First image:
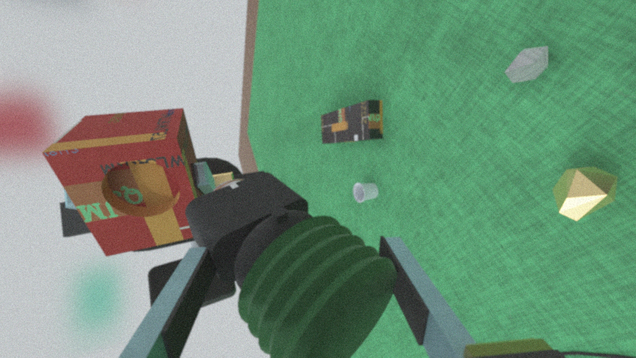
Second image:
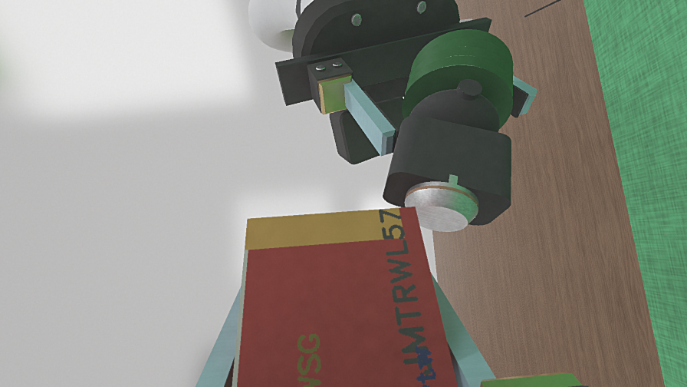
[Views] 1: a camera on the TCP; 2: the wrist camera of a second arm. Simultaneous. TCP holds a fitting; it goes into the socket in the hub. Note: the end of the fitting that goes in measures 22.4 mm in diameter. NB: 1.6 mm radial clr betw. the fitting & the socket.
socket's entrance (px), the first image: (142, 190)
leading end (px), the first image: (228, 198)
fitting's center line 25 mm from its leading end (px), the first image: (259, 230)
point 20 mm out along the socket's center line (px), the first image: (131, 223)
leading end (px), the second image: (437, 219)
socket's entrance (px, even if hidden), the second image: (343, 250)
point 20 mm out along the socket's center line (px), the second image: (338, 196)
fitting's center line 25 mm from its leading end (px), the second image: (446, 157)
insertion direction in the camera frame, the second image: [0.08, 0.87, -0.48]
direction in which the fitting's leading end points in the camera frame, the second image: [-0.28, 0.85, -0.45]
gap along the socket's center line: 5.1 mm
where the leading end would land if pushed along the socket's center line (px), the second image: (442, 234)
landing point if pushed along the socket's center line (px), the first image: (227, 192)

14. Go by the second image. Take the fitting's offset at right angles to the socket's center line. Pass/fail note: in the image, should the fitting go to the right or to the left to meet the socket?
To the left

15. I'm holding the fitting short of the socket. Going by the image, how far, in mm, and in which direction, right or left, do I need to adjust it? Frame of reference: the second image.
31.4 mm, left

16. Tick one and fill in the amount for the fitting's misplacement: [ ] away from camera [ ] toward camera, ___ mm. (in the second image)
Toward camera, 0.8 mm

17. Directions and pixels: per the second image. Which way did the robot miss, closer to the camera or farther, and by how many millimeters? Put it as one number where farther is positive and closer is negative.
-0.8 mm

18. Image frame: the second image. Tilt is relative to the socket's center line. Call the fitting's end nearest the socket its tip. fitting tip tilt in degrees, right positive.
-21

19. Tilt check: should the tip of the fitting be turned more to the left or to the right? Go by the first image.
right
